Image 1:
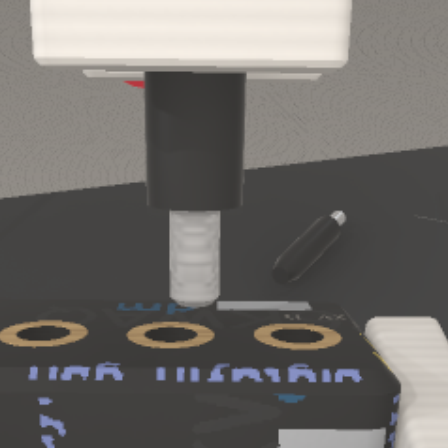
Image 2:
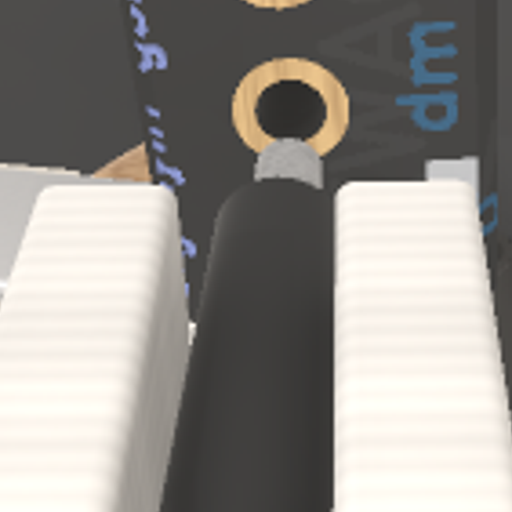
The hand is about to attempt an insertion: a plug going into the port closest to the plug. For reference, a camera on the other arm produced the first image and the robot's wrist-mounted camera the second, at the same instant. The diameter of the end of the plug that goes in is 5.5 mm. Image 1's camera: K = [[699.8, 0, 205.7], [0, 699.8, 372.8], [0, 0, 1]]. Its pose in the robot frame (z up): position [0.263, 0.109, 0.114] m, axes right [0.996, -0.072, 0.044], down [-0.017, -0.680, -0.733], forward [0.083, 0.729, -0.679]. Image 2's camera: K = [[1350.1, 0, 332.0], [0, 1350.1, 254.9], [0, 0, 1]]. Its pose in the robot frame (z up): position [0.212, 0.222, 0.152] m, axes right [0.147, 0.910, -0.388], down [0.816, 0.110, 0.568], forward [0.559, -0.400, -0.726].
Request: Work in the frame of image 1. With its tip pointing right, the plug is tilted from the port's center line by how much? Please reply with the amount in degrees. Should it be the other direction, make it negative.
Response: 0
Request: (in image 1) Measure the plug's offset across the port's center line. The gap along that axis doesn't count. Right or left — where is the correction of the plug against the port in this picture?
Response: Left
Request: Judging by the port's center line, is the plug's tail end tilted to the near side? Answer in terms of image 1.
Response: Yes
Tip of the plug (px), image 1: [194, 302]
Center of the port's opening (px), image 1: [170, 334]
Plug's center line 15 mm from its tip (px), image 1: [194, 165]
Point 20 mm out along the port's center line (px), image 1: [169, 153]
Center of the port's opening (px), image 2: [291, 111]
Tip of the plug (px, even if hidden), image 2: [290, 162]
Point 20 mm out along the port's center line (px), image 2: [282, 241]
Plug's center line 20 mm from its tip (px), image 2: [272, 302]
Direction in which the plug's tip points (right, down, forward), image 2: [0.04, -0.56, 0.82]
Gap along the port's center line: 3.9 mm
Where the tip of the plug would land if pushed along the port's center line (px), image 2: [291, 139]
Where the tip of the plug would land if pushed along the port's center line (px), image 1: [194, 335]
